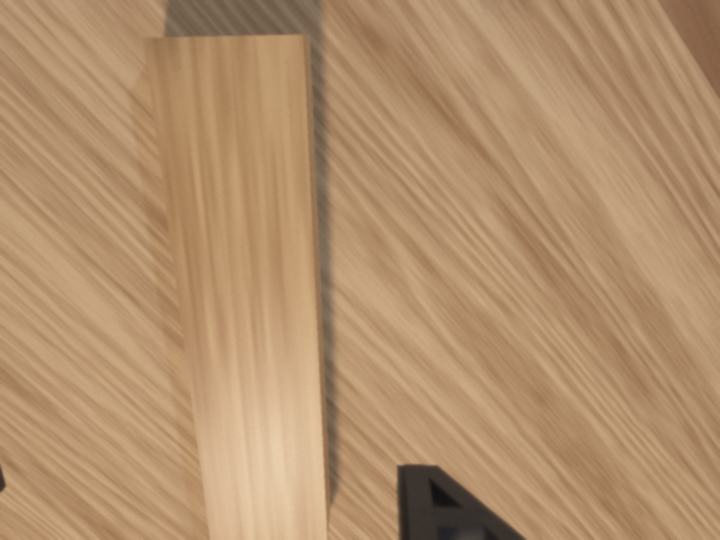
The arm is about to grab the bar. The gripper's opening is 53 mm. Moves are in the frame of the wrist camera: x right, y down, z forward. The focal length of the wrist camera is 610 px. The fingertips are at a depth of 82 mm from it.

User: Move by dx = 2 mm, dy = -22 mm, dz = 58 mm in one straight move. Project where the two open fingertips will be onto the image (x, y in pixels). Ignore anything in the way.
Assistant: (157, 294) and (388, 295)

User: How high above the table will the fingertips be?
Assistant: 12 mm

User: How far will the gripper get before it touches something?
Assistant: All the way

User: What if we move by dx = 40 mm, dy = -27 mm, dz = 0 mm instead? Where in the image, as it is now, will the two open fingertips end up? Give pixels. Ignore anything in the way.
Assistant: (300, 272) and (698, 273)
